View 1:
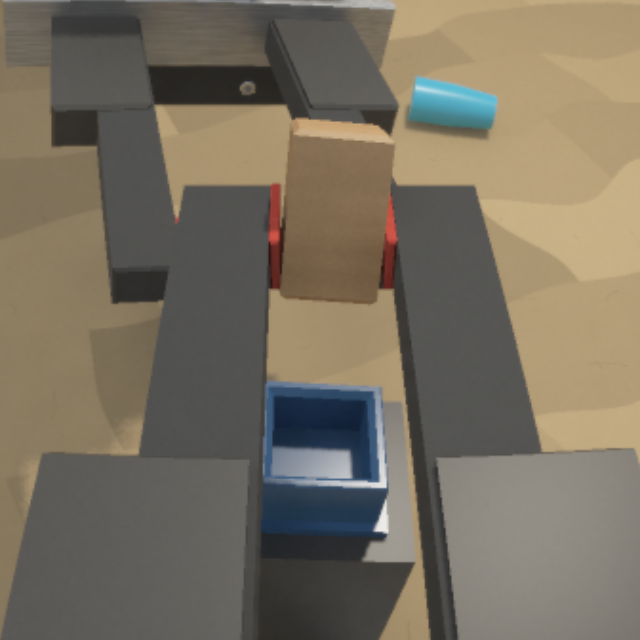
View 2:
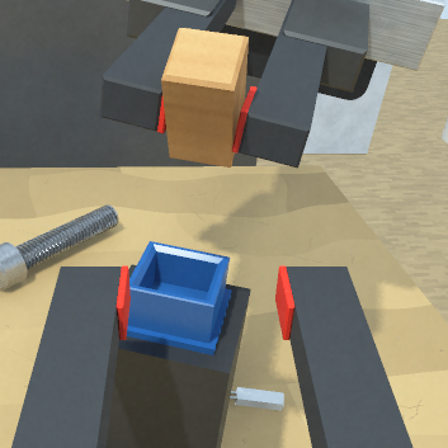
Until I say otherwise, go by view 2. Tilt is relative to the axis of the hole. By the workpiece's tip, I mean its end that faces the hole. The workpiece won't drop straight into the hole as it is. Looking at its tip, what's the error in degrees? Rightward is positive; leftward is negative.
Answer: +5°

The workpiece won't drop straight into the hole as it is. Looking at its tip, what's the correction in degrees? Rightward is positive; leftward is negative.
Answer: -5°

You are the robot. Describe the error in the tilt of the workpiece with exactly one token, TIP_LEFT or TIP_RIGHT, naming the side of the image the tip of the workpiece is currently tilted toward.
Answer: TIP_RIGHT

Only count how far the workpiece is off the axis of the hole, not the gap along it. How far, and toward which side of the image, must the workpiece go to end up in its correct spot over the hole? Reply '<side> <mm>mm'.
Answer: left 3.5mm

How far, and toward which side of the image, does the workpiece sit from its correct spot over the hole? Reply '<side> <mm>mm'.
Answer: right 3.5mm

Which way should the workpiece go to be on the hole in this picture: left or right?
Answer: left

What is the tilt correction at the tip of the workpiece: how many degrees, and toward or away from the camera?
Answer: 28° toward the camera

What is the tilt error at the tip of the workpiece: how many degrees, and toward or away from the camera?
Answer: 28° away from the camera

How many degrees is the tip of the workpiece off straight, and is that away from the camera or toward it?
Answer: 28°, away from the camera

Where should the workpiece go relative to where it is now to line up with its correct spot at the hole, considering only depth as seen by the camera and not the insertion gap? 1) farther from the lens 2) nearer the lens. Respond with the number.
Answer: 1

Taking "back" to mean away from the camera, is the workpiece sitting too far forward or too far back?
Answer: too far forward

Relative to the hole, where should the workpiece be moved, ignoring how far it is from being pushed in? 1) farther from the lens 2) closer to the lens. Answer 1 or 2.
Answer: 1
